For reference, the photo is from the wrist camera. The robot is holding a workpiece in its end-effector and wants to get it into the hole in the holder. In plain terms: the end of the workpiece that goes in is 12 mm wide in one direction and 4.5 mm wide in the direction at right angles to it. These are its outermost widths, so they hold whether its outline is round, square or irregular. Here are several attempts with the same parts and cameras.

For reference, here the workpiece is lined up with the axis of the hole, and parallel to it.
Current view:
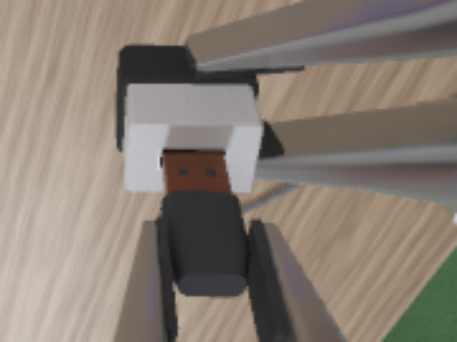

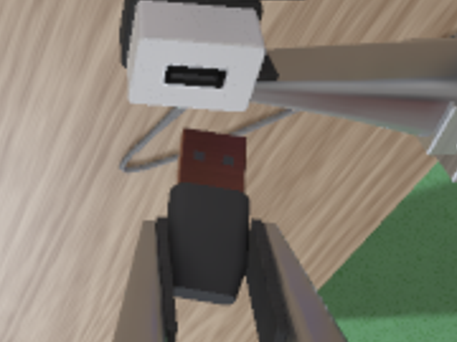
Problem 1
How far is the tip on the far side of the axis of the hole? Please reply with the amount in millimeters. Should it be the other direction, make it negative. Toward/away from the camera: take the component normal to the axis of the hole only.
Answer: 0.5

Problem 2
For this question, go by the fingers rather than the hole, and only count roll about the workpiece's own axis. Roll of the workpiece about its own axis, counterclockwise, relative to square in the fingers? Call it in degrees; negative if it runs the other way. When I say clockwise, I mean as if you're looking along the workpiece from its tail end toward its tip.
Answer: -2.4

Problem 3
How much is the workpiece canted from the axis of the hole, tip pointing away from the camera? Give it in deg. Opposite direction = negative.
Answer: -14.2
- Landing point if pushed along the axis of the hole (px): [203, 77]

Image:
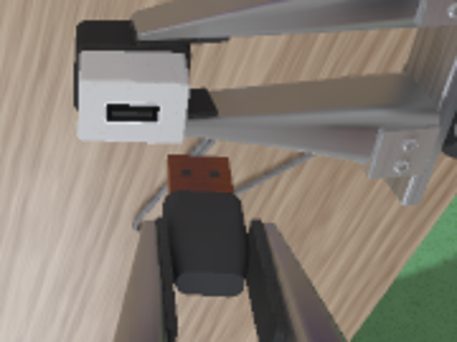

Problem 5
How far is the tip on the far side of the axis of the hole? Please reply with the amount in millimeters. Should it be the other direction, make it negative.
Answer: -8.0

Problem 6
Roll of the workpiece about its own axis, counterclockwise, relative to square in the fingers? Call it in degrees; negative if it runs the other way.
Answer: 0.0

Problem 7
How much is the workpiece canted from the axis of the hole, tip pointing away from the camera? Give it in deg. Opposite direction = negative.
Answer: 1.2
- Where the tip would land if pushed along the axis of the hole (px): [185, 80]

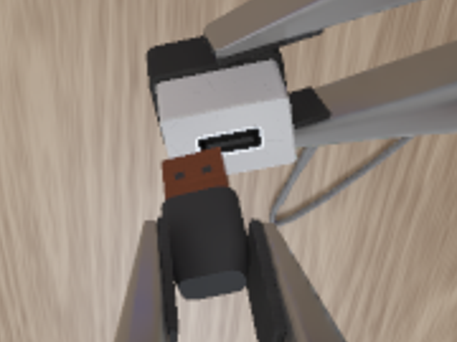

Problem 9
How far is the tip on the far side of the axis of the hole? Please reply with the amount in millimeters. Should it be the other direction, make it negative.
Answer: -2.8

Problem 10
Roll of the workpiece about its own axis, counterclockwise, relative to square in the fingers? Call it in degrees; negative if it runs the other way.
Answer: 20.1

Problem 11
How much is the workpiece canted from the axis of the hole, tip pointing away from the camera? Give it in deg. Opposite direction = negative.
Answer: 0.1
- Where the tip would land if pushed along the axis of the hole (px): [189, 139]

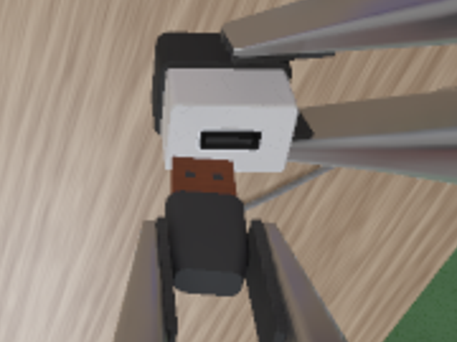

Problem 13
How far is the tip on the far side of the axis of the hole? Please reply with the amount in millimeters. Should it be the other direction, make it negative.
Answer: -2.5

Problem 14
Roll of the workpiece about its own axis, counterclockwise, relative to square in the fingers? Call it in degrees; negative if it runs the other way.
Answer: -0.2

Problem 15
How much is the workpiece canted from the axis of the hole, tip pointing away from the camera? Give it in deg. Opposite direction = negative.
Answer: 4.8
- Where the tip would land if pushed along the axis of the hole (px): [196, 137]

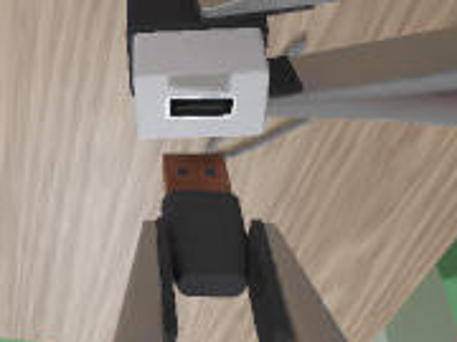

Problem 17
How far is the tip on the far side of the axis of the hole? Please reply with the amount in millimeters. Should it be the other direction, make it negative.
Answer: 6.8

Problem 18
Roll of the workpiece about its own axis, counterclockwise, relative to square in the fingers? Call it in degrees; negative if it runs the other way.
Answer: 0.0

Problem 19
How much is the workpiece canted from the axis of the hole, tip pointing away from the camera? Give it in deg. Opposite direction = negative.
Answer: 7.0
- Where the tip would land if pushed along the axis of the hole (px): [190, 131]

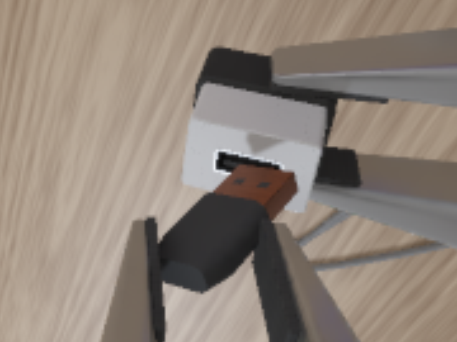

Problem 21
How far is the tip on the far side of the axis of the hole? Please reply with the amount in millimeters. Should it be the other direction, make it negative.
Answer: -2.8

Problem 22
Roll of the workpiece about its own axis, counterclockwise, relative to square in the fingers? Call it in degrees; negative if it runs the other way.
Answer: 23.3

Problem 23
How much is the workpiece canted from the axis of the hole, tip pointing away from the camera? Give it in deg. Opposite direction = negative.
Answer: -1.0
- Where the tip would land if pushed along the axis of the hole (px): [272, 162]

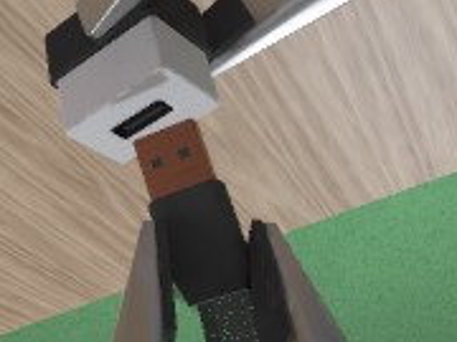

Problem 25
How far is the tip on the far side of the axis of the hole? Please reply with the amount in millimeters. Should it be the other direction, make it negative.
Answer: -2.7

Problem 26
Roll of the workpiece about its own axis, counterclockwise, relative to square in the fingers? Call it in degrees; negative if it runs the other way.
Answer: 25.1

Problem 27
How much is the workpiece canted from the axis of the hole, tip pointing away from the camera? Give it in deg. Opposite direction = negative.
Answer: -19.6
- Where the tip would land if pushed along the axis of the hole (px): [159, 107]
